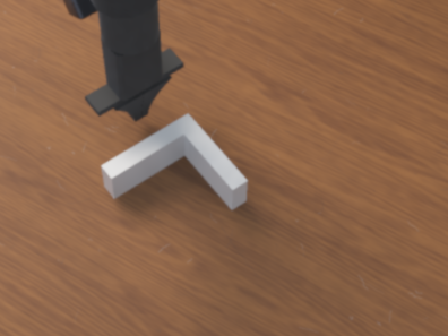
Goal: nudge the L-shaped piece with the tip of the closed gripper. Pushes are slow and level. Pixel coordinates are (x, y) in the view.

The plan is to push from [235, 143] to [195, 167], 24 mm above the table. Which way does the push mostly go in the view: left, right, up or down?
left

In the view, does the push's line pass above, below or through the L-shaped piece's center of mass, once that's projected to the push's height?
Below it

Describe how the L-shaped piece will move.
It slides, and turns clockwise by about 15° (seen from above).
